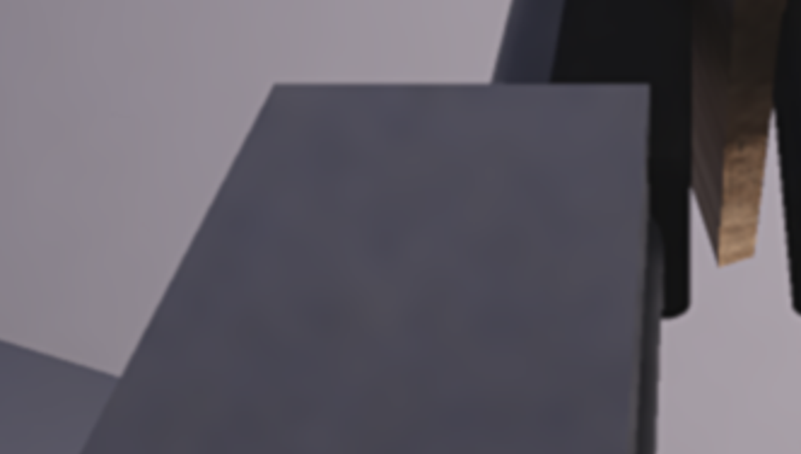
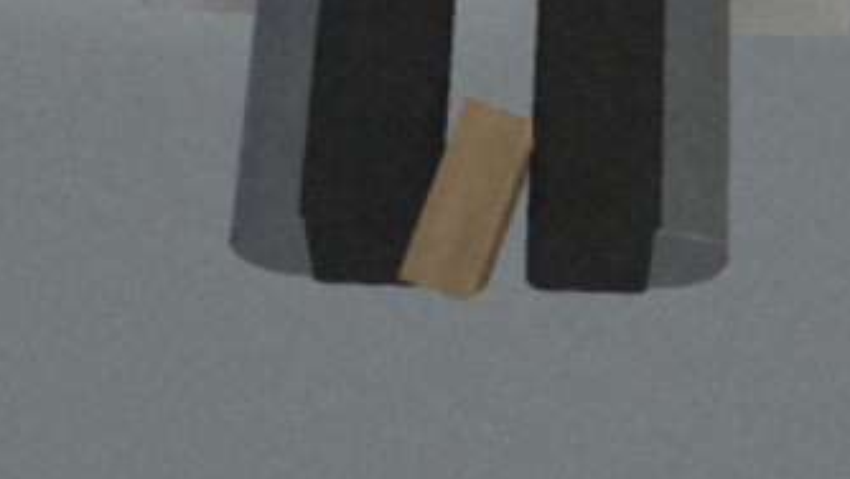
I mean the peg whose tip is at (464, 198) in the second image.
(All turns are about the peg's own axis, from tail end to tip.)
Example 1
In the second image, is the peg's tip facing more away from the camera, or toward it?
Toward
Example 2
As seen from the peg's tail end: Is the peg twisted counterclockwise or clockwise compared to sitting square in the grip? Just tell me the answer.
Counterclockwise
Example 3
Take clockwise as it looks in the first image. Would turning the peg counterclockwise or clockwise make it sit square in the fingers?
Clockwise
